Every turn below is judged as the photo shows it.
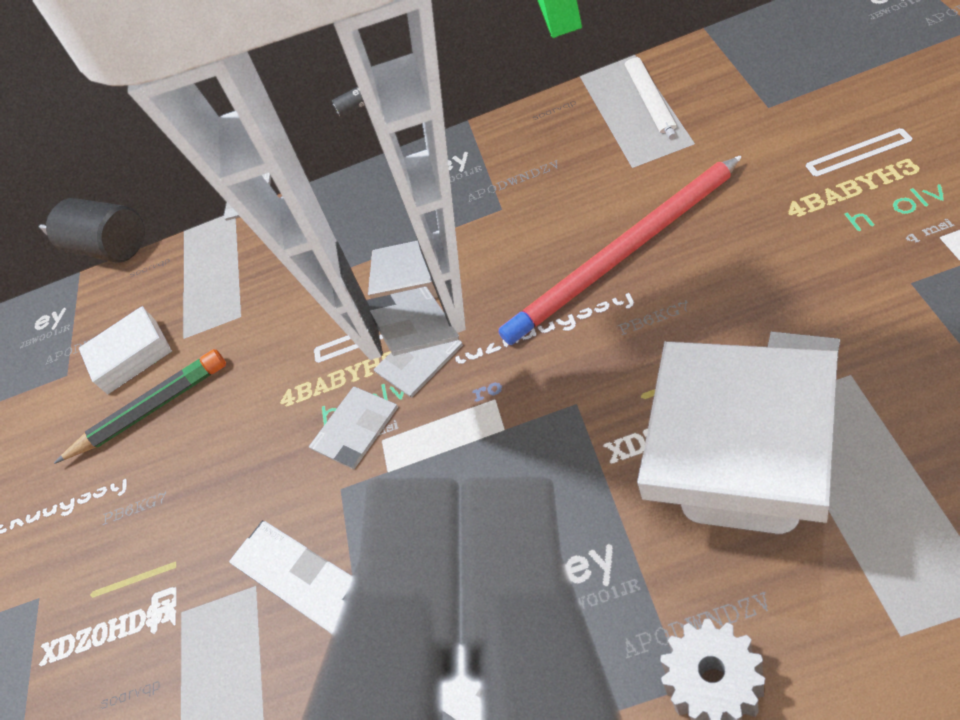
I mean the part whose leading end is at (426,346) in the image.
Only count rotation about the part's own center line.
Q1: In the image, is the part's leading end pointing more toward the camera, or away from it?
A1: Toward
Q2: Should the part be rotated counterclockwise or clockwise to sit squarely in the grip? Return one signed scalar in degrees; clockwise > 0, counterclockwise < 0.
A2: -17
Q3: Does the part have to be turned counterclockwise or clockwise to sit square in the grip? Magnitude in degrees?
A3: Counterclockwise, 17 degrees
